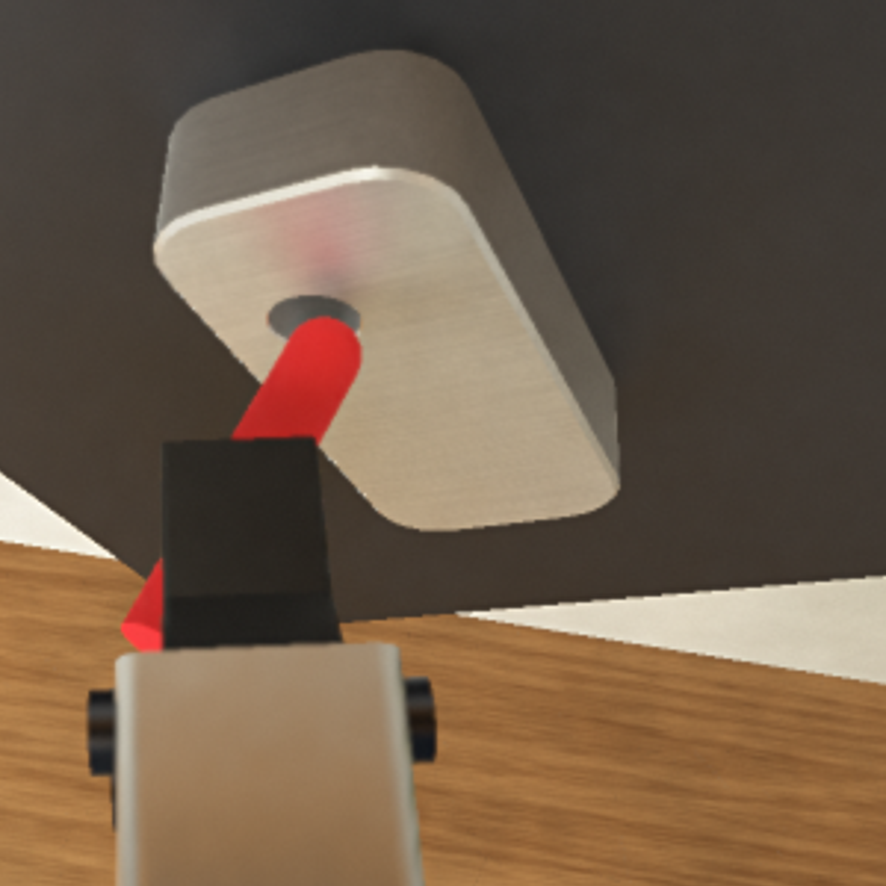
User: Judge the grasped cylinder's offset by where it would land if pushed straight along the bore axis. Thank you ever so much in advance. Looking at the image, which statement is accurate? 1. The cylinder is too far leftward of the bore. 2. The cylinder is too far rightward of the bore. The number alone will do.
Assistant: 2

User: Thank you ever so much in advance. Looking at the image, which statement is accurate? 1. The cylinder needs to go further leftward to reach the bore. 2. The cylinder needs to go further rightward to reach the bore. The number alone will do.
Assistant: 1

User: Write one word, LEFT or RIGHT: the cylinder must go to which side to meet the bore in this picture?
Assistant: LEFT

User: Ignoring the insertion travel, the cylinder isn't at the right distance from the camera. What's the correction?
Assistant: Move it farther from the camera.

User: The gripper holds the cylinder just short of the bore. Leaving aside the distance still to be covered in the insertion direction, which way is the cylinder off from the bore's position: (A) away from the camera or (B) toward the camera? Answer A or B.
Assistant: B

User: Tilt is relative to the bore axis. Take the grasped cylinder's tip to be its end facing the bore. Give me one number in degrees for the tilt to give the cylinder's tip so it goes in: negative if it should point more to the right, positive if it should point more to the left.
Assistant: +21.5°

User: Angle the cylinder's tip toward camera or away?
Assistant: toward

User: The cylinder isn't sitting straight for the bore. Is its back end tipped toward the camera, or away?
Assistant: Toward
